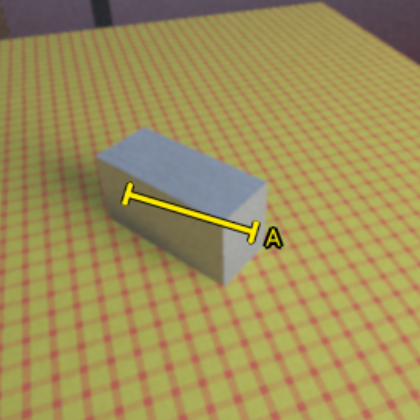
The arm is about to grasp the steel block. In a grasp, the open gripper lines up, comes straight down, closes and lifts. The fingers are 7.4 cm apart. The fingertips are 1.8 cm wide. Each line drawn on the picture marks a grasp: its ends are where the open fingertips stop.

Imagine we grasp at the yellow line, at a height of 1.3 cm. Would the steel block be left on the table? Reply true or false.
true
